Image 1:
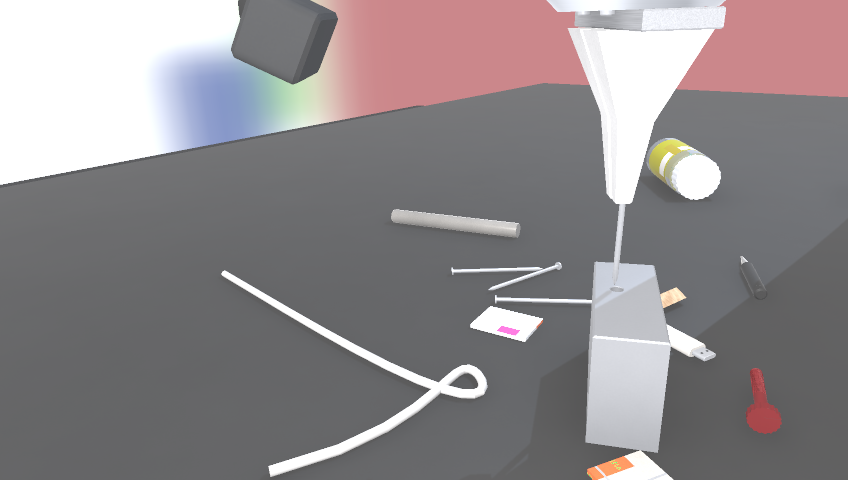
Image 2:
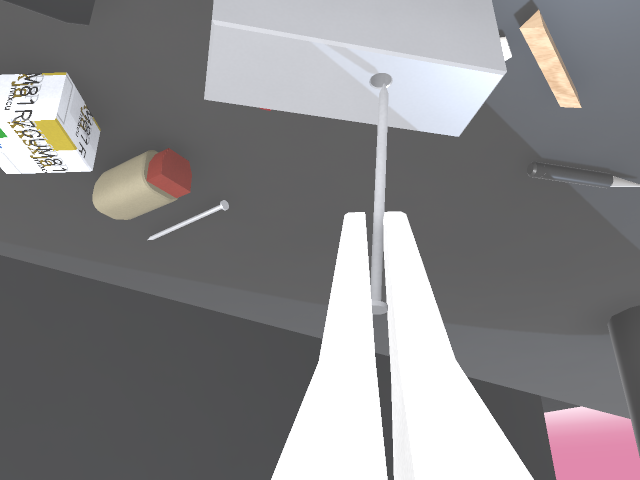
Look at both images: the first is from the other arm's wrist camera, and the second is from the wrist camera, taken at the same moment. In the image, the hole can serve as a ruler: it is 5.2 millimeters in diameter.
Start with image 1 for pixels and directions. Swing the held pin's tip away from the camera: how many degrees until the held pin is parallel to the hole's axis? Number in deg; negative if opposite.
-6
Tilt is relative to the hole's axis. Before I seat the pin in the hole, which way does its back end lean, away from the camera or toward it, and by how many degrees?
Toward the camera, by 6 degrees.
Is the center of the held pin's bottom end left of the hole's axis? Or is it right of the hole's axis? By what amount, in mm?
Left, 1 mm
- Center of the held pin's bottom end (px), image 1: (614, 284)
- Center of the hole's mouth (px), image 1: (616, 289)
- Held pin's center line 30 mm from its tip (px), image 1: (620, 219)
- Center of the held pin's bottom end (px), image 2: (384, 83)
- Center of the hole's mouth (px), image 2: (380, 81)
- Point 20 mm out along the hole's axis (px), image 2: (386, 147)
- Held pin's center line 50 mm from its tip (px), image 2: (376, 268)
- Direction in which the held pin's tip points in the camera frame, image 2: [0.08, -0.88, 0.47]
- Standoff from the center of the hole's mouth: 2 mm
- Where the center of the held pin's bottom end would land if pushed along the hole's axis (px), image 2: (383, 78)
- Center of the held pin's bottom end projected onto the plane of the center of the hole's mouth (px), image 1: (614, 288)
